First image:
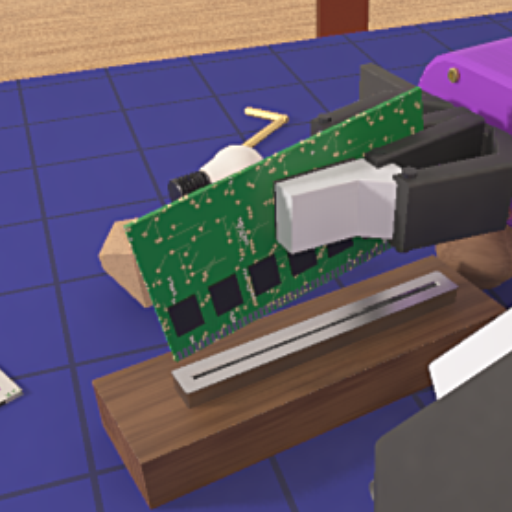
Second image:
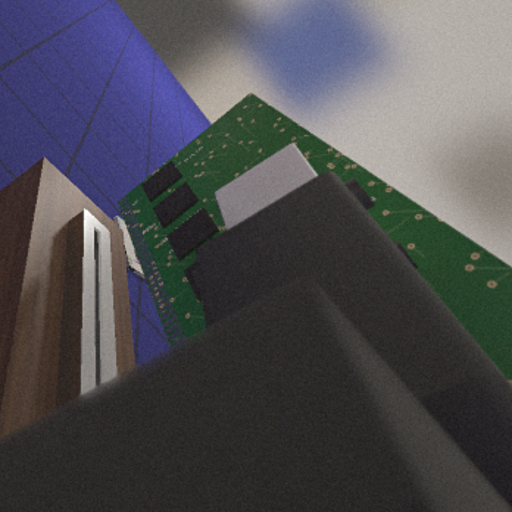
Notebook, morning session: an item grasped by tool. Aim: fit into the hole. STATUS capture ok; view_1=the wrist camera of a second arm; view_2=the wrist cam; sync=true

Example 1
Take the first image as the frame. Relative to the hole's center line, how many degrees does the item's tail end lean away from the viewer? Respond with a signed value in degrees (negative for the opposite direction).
-5
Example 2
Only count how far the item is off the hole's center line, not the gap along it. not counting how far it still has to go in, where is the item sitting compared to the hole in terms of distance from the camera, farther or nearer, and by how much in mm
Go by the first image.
nearer, 3 mm
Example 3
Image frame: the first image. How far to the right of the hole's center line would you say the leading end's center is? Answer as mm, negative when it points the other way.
-5
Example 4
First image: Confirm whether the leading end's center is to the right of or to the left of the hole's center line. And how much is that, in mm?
5 mm left
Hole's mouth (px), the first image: [323, 326]
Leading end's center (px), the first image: [307, 291]
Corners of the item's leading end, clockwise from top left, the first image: [182, 356], [419, 229], [422, 231], [184, 359]
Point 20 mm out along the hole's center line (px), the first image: [323, 279]
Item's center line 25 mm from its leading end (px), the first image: [295, 230]
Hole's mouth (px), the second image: [99, 373]
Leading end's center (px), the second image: [159, 315]
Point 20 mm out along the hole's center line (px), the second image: [172, 333]
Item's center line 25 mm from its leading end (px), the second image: [249, 247]
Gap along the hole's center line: 17 mm
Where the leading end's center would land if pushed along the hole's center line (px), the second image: [99, 350]
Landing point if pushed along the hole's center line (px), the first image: [308, 332]
